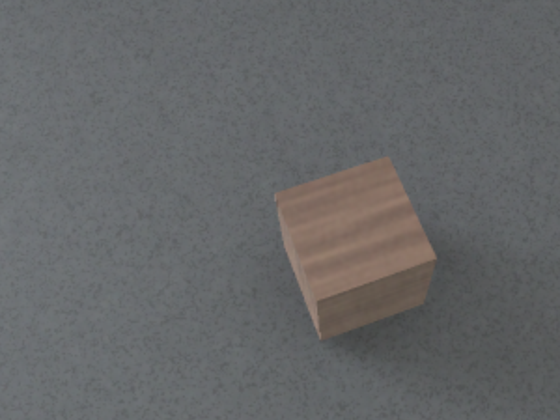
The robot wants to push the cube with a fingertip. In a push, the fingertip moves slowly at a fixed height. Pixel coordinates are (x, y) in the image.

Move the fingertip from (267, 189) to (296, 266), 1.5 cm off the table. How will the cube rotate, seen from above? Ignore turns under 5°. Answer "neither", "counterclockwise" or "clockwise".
counterclockwise
